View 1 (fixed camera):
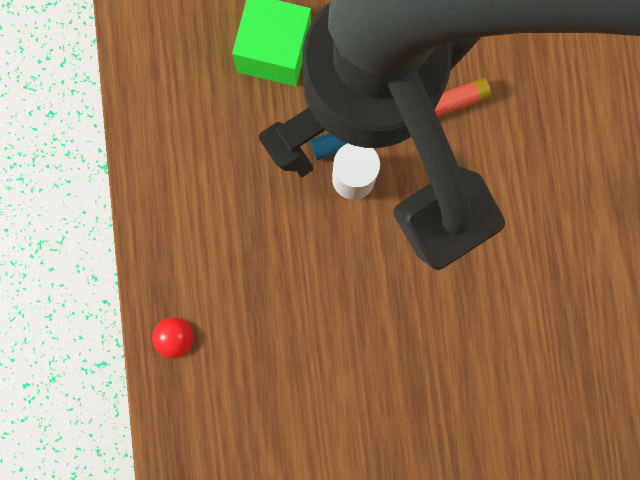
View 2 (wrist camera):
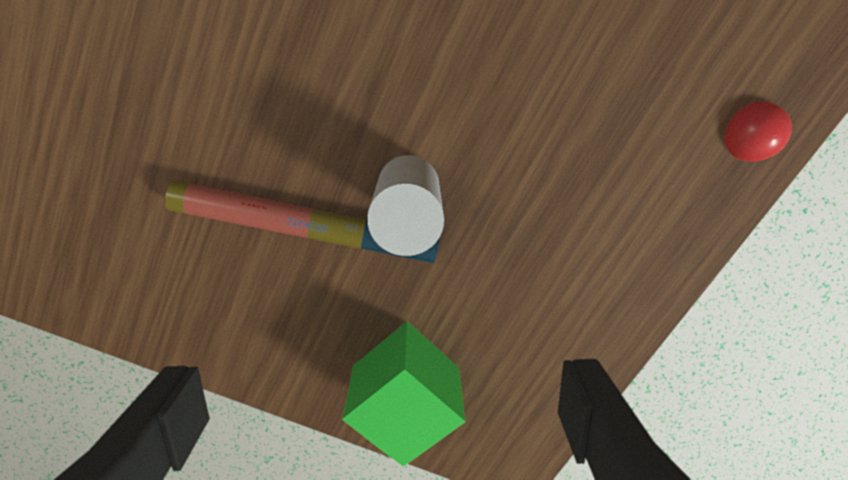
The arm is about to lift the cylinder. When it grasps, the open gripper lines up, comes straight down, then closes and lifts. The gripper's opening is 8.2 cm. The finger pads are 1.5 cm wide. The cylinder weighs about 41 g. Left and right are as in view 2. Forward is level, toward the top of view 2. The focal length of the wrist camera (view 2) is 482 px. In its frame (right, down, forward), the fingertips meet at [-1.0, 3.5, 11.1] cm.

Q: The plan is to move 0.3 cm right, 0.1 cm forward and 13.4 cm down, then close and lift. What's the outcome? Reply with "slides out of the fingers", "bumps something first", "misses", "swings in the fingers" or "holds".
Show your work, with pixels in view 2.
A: Open fingertips: [323, 208] and [491, 205]
Their height above the table: 2.5 cm
Way in: clear.
The fingers overlap it by 3.1 cm from their tips.
Width at the pads: 3.1 cm
Once gripped, the pads press on it head-on.
Weight: about 41 g
Center of mass: [407, 201], 0.4 cm horizontally from the middle of where it's gripped
The pads can hold that.
Answer: holds
